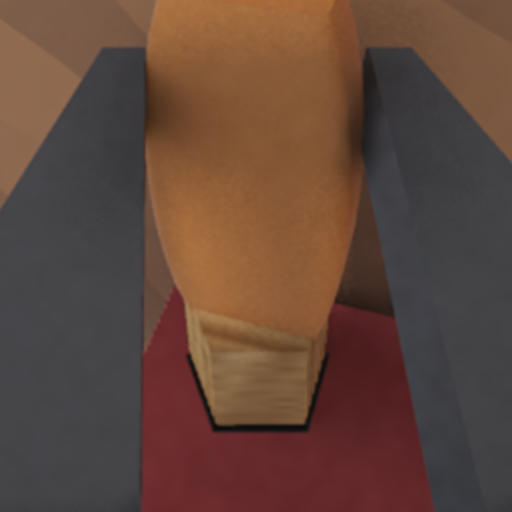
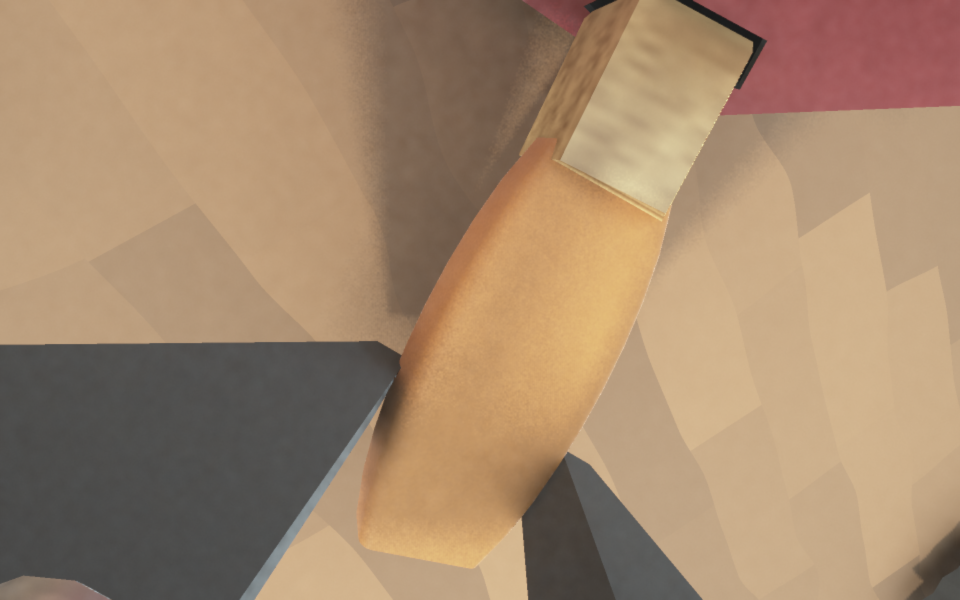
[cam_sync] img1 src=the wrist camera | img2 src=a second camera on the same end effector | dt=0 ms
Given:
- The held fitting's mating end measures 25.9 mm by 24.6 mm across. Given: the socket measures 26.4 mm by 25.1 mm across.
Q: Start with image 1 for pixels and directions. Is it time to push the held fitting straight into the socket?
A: Yes. It's lined up and straight, so push it straight in.
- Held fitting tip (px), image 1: (258, 373)
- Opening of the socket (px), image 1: (258, 375)
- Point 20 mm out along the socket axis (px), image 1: (256, 312)
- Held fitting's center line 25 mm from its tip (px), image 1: (256, 293)
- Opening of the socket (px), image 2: (673, 39)
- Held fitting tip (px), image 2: (671, 40)
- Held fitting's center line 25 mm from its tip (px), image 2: (592, 196)
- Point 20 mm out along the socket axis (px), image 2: (608, 165)
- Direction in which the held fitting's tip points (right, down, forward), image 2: [0.44, -0.89, -0.16]
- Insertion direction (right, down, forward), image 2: [0.44, -0.89, -0.16]
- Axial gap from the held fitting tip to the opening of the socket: 0.2 mm
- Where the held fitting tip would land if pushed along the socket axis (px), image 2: (672, 39)
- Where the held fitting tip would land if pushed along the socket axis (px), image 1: (258, 374)
